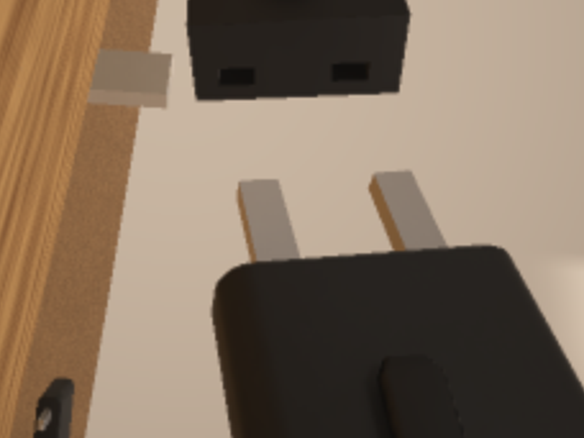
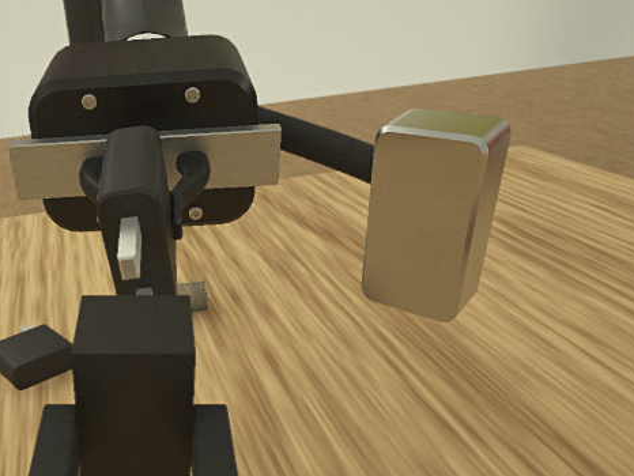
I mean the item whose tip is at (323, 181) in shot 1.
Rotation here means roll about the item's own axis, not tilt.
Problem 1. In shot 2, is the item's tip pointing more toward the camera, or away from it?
toward
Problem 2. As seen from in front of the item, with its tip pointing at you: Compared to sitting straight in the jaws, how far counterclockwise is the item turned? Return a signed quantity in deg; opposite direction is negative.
5
